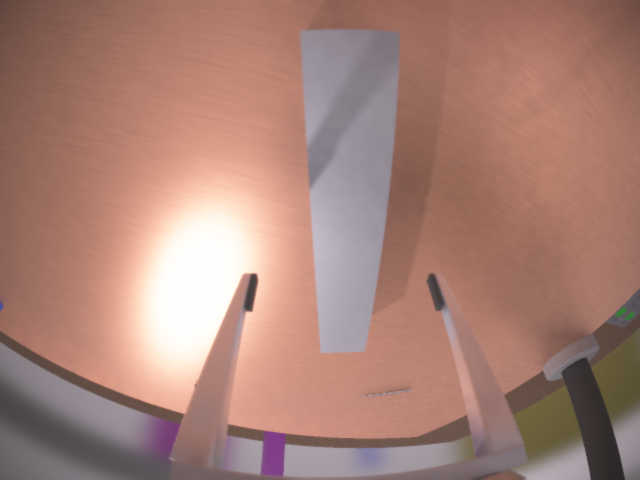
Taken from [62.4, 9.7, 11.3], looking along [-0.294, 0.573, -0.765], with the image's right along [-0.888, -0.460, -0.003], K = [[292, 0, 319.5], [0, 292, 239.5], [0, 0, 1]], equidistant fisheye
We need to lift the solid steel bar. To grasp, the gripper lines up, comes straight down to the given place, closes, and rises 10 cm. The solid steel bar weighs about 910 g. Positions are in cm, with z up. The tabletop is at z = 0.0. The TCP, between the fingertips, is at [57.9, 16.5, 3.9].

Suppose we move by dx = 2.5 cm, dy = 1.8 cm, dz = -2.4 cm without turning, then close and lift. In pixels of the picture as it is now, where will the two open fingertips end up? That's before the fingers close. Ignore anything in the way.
[205, 244] and [346, 246]

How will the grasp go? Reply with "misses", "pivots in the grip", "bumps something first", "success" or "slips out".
bumps something first

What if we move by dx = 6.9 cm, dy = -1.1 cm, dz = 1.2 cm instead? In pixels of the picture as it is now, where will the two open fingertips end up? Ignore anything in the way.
[78, 209] and [266, 202]
